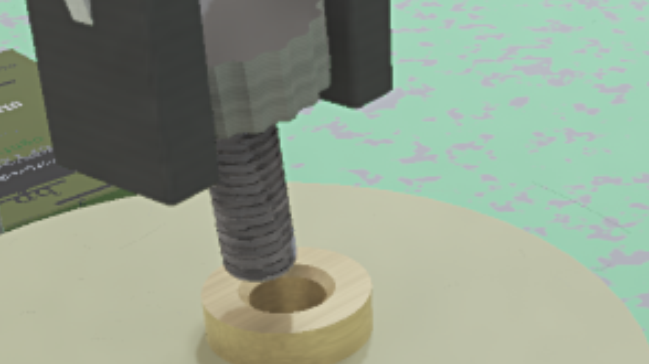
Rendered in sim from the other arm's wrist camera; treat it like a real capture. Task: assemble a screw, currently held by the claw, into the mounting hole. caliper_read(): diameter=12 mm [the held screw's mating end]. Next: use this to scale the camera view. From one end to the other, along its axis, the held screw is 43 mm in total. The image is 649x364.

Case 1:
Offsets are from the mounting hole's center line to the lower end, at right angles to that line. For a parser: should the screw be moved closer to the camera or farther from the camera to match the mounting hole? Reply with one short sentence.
It should be moved farther from the camera.
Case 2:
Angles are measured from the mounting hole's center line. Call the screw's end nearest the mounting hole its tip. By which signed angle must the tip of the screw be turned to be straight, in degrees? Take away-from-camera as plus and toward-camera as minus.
-9°
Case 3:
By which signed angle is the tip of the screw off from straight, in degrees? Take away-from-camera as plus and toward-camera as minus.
+9°
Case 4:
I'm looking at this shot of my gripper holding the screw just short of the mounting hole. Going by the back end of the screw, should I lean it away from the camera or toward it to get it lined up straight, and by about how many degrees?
Away from the camera, 9°
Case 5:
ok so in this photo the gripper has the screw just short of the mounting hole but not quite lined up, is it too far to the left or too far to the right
too far to the left
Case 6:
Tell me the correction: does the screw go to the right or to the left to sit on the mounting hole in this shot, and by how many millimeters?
To the right, 3.7 millimeters
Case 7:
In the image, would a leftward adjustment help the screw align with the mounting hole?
No
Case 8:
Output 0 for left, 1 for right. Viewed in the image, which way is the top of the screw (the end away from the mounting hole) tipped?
0
